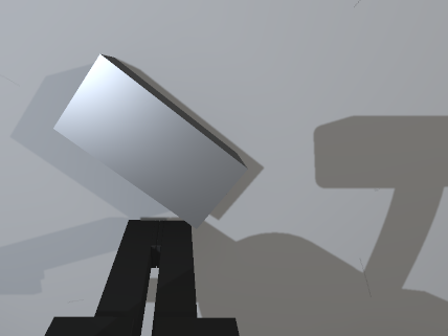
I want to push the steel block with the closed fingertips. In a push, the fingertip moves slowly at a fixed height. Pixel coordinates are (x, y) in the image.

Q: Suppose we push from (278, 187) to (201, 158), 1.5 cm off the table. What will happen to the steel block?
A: It slides along with almost no turn.
